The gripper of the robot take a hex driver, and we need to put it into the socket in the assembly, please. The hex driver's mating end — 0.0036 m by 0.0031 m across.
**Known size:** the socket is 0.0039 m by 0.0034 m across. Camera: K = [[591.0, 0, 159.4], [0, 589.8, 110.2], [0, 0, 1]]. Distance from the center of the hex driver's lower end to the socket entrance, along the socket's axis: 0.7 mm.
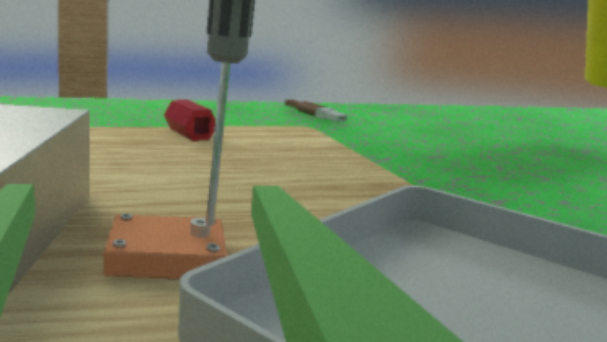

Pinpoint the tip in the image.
[209, 224]
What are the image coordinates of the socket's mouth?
[200, 221]
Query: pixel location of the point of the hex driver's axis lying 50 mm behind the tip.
[221, 103]
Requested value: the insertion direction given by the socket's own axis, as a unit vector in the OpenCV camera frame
[-0.03, 0.98, 0.20]
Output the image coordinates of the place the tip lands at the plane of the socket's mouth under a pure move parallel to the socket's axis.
[209, 226]
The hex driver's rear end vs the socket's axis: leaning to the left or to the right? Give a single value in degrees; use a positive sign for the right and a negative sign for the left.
3
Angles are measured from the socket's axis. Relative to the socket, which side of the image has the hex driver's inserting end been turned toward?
Left
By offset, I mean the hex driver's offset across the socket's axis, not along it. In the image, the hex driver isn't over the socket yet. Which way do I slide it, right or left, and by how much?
Left, 3.8 mm
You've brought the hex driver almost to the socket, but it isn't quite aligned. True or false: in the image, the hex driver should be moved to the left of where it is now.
True
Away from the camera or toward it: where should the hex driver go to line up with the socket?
Away from it
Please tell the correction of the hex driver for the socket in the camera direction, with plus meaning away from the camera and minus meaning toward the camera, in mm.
+4.2 mm
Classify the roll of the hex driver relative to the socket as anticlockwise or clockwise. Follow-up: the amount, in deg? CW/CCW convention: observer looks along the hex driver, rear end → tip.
Hard to tell from this view: probably between 34 deg clockwise and 51 deg anticlockwise. A closer look or another angle would help.
